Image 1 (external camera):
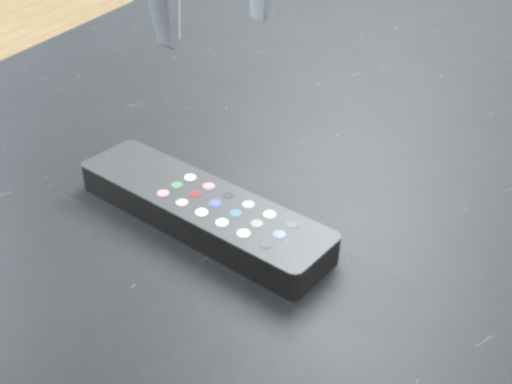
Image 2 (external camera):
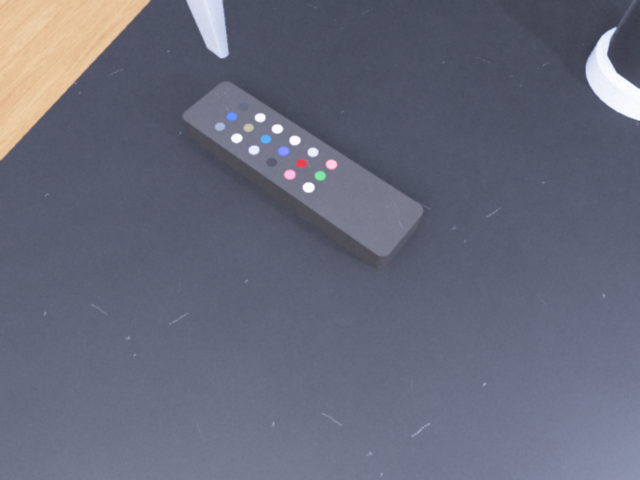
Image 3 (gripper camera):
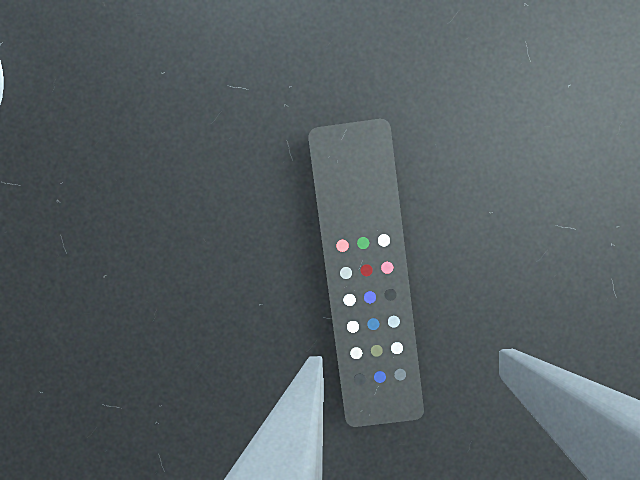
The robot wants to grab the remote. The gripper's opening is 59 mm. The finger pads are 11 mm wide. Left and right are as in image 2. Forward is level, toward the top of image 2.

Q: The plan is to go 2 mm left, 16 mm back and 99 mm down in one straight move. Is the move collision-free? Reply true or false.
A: true
